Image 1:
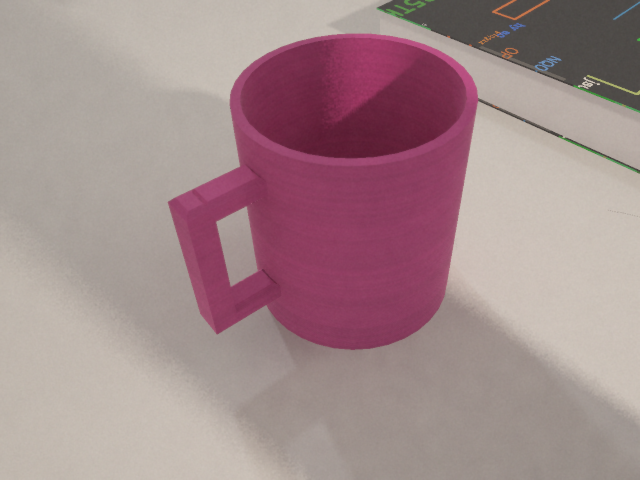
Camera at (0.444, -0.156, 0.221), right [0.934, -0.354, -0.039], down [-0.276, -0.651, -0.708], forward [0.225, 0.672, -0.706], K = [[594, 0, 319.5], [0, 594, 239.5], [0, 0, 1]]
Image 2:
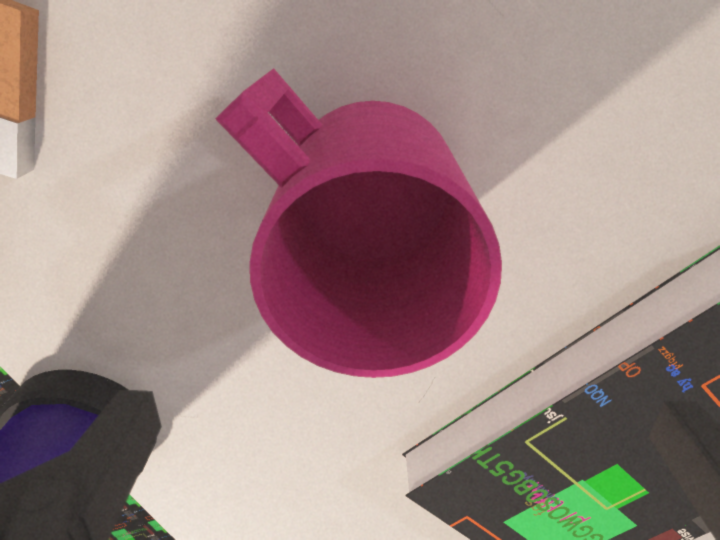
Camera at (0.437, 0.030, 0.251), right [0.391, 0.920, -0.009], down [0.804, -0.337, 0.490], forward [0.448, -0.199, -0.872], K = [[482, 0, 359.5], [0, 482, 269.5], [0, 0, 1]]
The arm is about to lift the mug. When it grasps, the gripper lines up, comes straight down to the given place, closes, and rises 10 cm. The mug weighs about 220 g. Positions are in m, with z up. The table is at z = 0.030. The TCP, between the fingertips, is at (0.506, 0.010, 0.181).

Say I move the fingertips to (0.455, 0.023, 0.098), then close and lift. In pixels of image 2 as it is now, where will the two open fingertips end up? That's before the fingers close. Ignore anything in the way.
(200, 71) and (533, 78)

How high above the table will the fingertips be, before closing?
0.068 m

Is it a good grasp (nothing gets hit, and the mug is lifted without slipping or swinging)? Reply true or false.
false

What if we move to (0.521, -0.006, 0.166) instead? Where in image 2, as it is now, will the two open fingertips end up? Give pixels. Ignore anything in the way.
(163, 422) and (564, 430)
